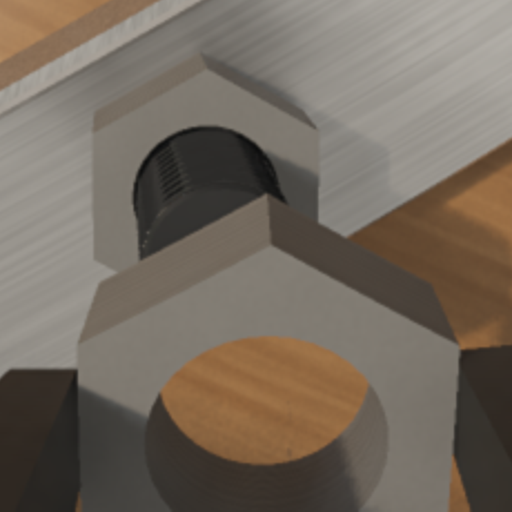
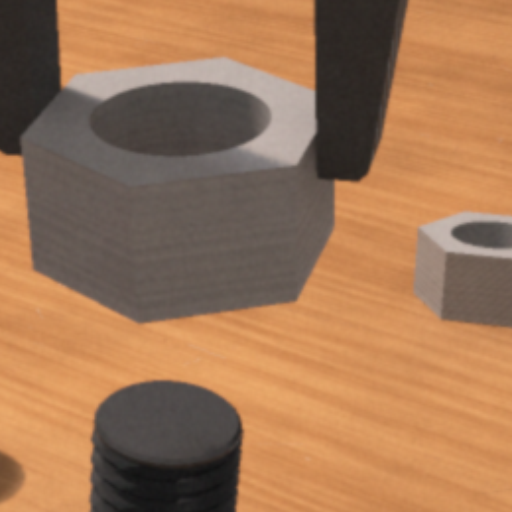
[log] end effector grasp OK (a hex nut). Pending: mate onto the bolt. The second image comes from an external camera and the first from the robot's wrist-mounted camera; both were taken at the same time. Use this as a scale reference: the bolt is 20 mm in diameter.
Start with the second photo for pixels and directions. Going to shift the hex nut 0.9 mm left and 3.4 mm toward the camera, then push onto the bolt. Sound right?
No. That move goes the wrong way. Swing the hex nut's tail end 5° right, pivoting on its leading end. Move the hex nut 0.9 mm left and 3.4 mm away from the camera. Then slide it straight on.

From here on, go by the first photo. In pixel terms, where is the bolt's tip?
[224, 263]

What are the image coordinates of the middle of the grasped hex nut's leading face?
[263, 371]

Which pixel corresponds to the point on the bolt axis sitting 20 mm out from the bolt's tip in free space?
[240, 321]

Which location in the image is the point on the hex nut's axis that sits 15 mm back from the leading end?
[266, 436]

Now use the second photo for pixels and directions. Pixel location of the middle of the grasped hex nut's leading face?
[186, 251]

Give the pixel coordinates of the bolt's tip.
[168, 418]

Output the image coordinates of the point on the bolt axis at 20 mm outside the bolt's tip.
[176, 283]

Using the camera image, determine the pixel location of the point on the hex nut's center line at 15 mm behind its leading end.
[181, 133]

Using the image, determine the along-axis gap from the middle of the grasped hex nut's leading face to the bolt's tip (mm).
26.4 mm

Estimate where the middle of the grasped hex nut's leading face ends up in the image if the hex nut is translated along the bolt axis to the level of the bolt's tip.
[174, 433]

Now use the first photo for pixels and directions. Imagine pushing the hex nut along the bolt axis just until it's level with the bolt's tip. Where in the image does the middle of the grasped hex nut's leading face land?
[238, 286]

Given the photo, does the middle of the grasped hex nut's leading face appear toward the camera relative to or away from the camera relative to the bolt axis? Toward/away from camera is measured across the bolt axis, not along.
away

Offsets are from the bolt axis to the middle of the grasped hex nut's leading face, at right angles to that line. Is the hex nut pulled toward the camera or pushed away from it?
pushed
